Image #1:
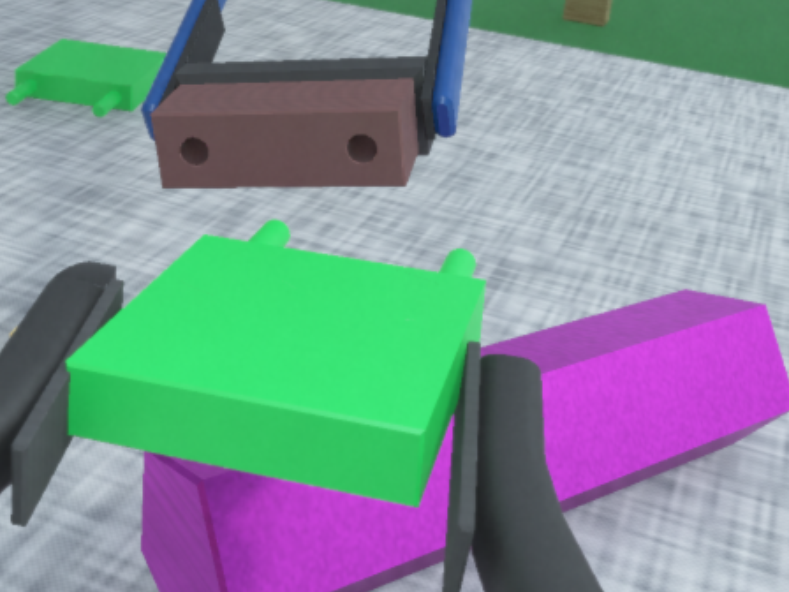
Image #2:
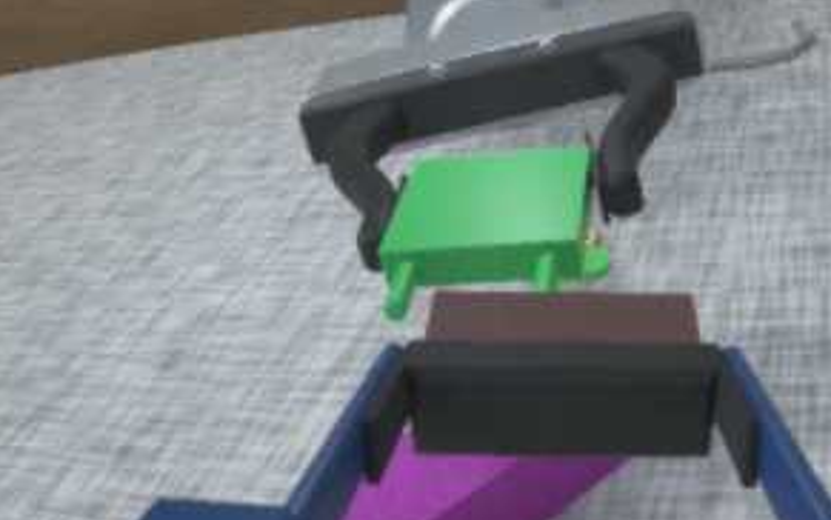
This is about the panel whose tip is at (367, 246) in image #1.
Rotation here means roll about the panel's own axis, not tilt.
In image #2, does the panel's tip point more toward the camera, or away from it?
toward
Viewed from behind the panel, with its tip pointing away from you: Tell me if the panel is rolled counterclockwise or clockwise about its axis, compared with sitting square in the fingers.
counterclockwise
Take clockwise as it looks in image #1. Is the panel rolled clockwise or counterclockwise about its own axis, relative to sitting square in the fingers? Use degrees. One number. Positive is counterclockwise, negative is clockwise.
+5
